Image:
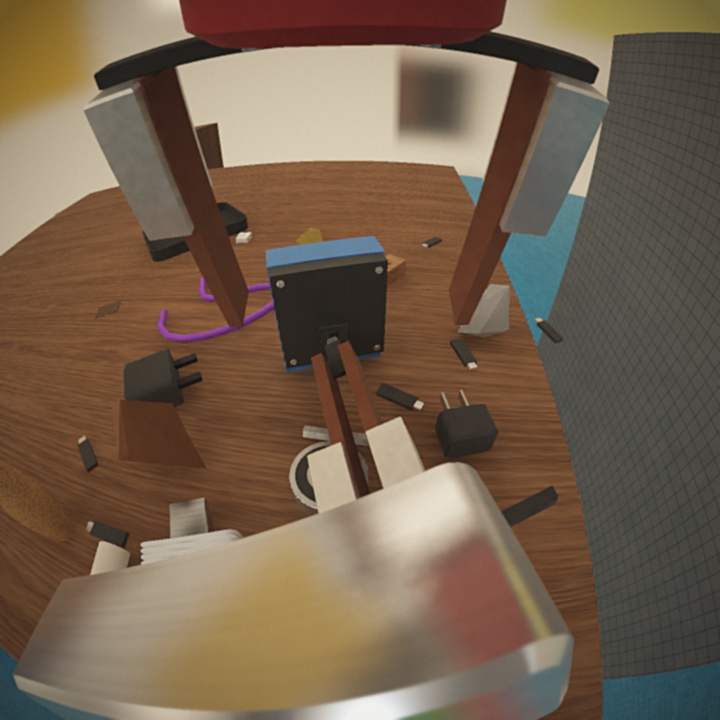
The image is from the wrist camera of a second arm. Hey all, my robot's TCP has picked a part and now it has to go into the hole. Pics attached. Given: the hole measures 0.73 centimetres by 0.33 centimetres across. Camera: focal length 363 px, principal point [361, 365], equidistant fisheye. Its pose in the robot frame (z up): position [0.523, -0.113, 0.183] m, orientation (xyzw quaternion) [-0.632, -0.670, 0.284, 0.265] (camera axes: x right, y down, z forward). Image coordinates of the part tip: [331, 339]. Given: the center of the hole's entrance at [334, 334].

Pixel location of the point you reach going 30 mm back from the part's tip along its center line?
[340, 372]
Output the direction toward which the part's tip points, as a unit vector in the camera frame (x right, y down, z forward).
[-0.22, -0.69, 0.69]
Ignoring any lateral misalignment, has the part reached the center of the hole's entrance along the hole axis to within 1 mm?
Yes
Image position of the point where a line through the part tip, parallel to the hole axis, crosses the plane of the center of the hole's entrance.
[331, 339]
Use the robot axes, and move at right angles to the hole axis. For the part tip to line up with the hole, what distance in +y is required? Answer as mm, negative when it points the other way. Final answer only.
2.2
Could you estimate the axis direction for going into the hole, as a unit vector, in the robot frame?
[-0.95, -0.30, 0.00]
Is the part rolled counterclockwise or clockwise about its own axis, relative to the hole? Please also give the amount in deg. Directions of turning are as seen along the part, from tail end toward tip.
Unclear from this view: probably between 14° counterclockwise and 44° counterclockwise. A closer look or another angle would help.
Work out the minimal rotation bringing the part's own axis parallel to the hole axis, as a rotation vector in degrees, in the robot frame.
[0, 0, 1]
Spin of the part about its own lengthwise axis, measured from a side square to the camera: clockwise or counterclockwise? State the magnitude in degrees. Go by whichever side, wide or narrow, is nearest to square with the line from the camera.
Unclear from this view: somewhere between 13° clockwise and 16° counterclockwise. A closer look or another angle would help.
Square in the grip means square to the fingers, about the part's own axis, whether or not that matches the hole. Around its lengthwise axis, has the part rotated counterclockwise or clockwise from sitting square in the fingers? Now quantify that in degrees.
Can't tell exactly from this view: probably between 4° clockwise and 26° counterclockwise. A closer look or another angle would help.
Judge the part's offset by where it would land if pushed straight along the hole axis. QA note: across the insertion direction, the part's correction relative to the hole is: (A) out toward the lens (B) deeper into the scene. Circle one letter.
A
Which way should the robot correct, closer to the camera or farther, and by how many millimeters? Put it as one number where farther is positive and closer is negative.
-2.6 mm
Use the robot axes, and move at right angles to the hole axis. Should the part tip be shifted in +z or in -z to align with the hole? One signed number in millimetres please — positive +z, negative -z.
3.0
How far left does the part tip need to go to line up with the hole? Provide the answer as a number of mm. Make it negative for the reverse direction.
-2.8
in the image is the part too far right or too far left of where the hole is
too far left
